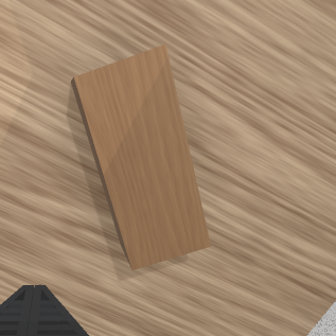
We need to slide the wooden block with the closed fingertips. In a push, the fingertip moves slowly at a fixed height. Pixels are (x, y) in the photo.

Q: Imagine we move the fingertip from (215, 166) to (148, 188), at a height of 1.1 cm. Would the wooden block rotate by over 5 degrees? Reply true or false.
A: true
